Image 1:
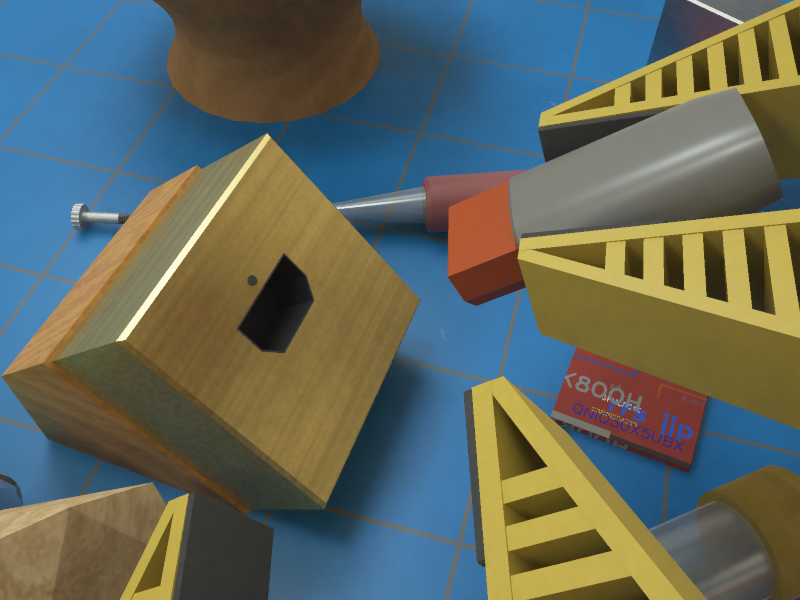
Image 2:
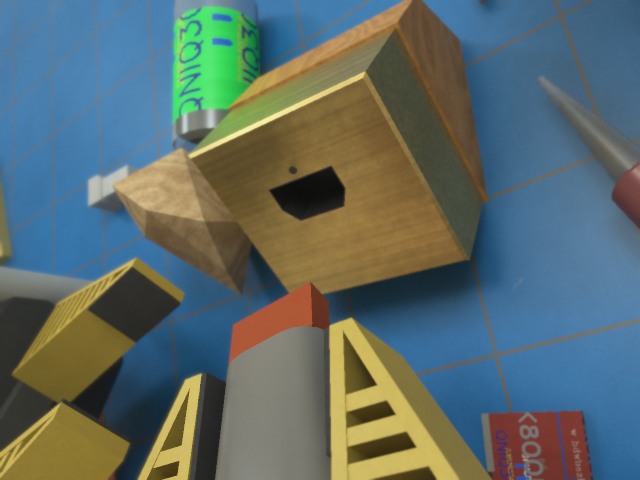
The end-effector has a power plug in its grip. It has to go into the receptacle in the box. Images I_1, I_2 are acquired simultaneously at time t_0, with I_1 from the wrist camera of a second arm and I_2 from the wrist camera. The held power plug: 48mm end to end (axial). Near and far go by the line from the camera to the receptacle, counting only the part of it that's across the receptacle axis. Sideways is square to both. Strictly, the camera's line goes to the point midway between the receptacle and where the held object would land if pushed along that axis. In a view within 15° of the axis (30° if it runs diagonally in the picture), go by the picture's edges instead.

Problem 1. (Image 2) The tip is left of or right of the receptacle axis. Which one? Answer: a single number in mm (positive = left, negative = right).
-8.6

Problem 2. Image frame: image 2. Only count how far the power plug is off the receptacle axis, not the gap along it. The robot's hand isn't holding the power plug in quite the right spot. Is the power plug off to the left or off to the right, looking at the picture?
It's off to the right.
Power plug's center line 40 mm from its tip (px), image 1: (701,164)
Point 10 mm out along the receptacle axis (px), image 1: (313,298)
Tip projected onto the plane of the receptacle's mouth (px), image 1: (315,302)
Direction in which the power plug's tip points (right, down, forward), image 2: [-0.04, -0.58, 0.81]
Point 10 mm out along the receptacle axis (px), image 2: (295,219)
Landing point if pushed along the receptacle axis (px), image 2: (344,207)

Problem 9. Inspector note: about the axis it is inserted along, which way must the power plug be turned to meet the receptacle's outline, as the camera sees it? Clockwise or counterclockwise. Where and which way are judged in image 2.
clockwise

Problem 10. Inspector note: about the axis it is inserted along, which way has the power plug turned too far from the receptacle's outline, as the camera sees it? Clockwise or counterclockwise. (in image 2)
counterclockwise
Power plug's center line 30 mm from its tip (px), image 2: (284,450)

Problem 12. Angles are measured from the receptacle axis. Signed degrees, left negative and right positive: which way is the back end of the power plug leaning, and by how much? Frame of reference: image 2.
+18°

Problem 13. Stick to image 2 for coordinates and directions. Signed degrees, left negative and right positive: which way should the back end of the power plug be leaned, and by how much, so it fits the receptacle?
-18°

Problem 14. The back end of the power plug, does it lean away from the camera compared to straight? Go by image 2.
No

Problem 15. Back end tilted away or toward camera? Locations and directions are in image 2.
toward
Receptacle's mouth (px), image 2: (310,196)
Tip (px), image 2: (286,318)
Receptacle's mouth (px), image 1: (280,308)
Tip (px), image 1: (461,261)

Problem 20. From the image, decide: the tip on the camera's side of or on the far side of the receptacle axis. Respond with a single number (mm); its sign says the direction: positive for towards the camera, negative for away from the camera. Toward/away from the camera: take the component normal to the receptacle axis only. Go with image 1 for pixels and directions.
-8.9

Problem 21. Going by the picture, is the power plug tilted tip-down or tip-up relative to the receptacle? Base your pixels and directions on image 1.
tip-down

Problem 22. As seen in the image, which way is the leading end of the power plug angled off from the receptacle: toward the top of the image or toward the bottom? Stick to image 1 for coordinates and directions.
bottom
